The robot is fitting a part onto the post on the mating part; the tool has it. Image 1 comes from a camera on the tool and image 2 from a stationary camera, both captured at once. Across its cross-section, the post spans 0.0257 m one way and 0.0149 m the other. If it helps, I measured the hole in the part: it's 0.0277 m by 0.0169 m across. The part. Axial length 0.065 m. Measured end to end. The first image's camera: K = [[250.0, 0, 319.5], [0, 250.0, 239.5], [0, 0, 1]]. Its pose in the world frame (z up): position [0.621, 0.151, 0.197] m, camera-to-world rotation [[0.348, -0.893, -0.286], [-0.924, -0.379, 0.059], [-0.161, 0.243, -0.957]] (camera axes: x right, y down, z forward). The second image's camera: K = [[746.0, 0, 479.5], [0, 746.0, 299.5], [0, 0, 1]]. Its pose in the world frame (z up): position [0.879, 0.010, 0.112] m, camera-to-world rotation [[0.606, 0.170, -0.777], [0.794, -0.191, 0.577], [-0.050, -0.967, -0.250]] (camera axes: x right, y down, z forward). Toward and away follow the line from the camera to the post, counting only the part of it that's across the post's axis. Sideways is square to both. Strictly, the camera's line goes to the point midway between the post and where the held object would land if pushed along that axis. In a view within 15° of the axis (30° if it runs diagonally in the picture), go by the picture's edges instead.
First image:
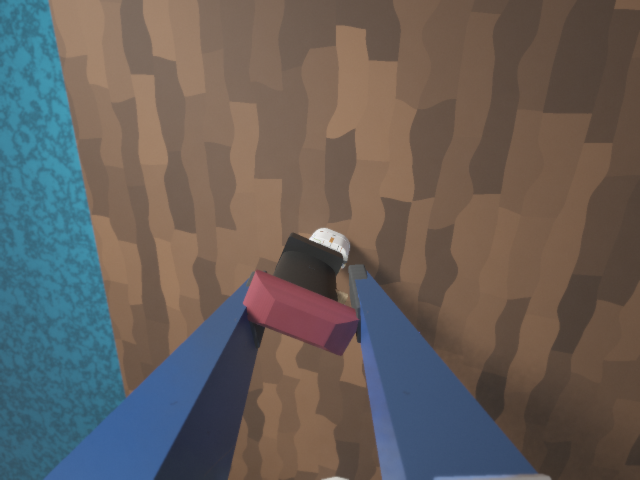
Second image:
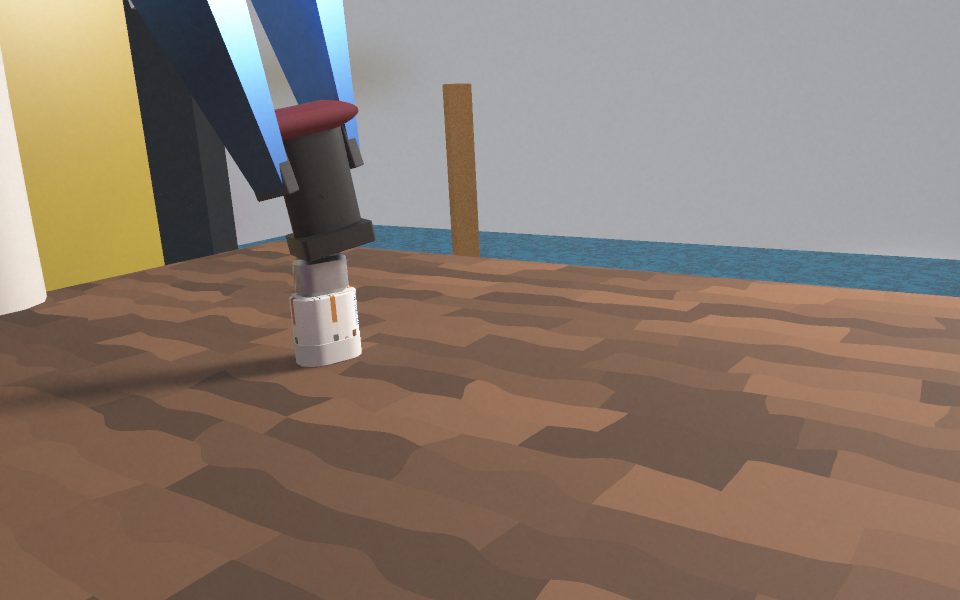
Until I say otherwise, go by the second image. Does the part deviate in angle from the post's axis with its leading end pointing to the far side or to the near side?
far side

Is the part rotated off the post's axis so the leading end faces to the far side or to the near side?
far side

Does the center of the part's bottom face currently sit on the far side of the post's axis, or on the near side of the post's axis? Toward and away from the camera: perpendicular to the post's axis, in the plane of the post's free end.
far side

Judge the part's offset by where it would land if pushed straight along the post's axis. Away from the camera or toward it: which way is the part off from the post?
away

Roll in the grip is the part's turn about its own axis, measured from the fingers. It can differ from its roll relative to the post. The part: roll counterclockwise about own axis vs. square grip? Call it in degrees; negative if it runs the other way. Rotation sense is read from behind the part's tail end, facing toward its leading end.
-29

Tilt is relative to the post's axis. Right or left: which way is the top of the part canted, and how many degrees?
Left, 8 degrees

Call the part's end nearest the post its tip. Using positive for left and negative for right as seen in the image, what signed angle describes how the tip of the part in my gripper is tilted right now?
-8°
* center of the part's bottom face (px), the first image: (310, 259)
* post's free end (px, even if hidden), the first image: (321, 263)
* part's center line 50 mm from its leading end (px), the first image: (303, 302)
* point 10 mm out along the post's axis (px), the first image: (318, 268)
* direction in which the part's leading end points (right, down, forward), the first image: [0.02, -0.29, 0.96]
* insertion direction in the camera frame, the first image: [0.16, -0.24, 0.96]
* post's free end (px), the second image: (318, 255)
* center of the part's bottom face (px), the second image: (333, 247)
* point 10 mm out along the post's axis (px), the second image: (316, 234)
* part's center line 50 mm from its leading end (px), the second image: (307, 140)
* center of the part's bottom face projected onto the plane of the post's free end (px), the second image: (333, 253)
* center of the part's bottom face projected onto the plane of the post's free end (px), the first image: (310, 258)
